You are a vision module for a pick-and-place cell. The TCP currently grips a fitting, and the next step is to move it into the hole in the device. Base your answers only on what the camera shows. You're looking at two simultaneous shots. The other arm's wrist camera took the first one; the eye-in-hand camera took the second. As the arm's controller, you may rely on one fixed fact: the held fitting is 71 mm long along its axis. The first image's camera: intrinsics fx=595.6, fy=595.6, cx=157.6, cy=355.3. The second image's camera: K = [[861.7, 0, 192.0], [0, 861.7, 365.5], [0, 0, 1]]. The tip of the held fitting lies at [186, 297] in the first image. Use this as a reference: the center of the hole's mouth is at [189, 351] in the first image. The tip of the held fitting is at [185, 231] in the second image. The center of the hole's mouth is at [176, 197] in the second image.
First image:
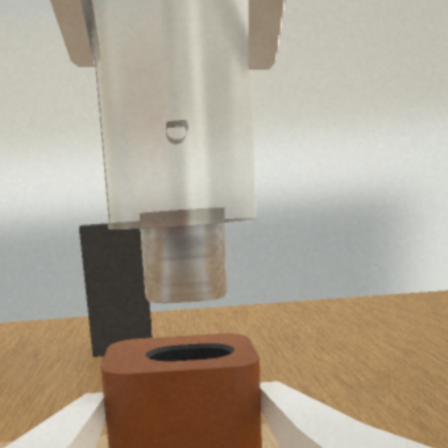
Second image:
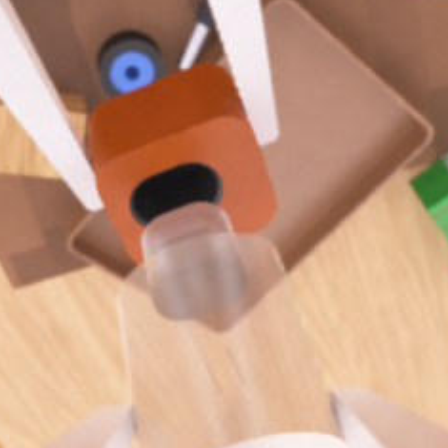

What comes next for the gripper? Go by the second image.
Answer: It's lined up and straight, so guide it straight in.
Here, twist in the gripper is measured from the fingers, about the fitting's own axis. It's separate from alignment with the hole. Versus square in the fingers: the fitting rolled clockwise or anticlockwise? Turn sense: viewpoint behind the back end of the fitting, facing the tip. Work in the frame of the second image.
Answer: anticlockwise
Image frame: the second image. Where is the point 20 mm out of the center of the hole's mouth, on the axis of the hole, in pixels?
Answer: [189, 248]
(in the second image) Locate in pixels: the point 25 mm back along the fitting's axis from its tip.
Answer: [203, 304]
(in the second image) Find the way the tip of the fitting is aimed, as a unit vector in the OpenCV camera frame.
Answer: [-0.15, -0.69, 0.71]
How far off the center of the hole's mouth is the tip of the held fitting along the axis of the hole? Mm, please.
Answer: 14 mm
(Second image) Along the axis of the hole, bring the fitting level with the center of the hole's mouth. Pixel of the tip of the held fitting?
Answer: [176, 197]
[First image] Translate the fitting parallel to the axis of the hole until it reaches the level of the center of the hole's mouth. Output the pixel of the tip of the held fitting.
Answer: [189, 351]
